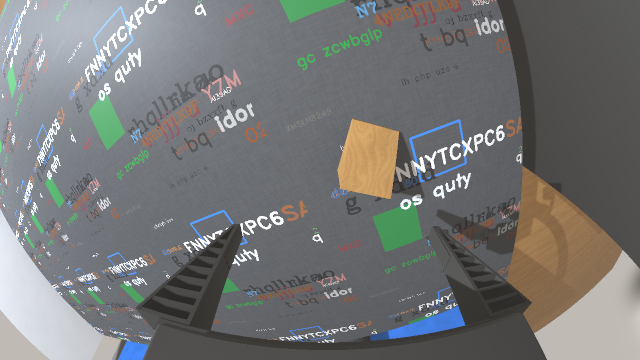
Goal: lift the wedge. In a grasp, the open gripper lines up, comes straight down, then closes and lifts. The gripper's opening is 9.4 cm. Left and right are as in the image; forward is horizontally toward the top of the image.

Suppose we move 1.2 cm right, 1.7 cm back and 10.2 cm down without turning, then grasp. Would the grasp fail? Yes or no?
No

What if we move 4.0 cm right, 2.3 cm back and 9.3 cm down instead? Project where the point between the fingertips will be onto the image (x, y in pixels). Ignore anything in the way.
[377, 185]

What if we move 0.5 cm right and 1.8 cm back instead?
[346, 260]

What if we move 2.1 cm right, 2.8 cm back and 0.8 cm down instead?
[371, 261]

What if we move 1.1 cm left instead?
[316, 234]
